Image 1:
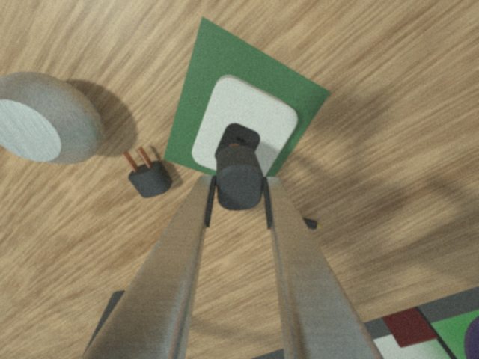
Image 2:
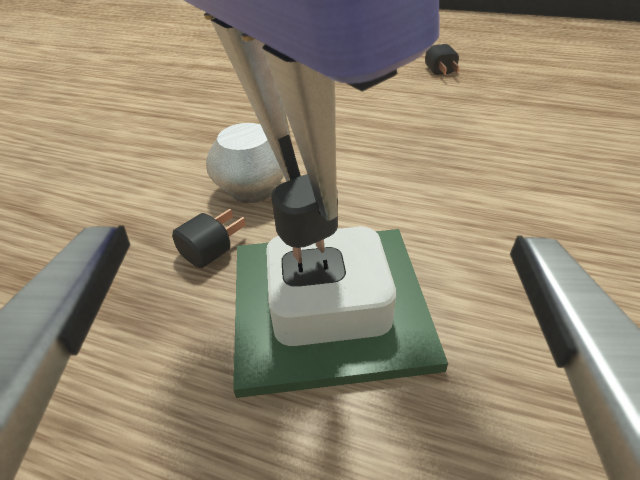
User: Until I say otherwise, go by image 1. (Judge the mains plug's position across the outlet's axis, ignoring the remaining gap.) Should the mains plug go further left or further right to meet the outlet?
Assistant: right
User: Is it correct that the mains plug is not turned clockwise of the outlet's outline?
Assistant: Yes
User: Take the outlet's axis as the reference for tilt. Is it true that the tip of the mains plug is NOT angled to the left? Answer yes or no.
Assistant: no
